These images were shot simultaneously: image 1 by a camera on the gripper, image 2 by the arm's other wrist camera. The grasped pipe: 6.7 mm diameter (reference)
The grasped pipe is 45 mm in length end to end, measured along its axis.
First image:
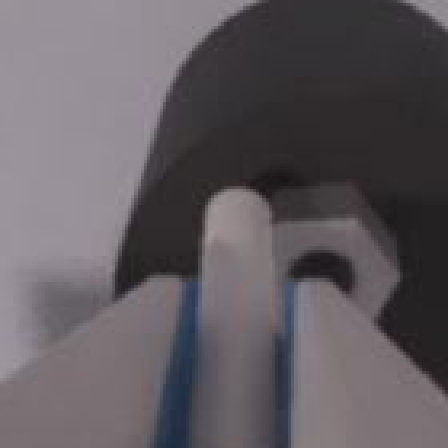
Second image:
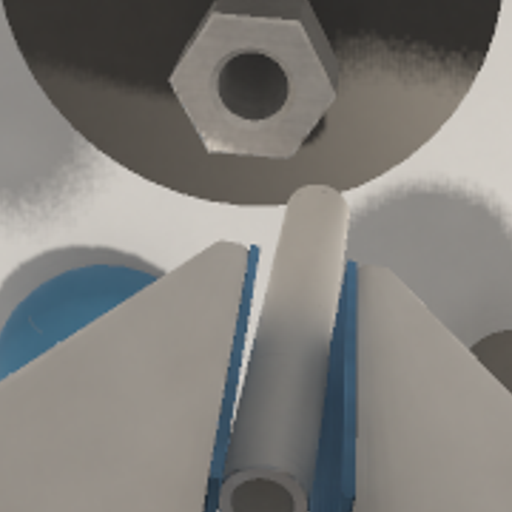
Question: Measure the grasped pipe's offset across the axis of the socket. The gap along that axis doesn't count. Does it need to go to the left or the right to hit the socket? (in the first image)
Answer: right
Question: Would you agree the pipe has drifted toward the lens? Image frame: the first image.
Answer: Yes
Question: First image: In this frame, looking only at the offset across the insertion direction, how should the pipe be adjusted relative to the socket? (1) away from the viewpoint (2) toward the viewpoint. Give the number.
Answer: 1
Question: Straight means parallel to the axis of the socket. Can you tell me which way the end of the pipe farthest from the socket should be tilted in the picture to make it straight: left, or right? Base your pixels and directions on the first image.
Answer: Left
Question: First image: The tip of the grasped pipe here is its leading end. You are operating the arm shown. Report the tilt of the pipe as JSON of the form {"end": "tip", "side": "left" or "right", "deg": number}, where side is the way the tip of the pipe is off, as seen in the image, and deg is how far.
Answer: {"end": "tip", "side": "left", "deg": 2}
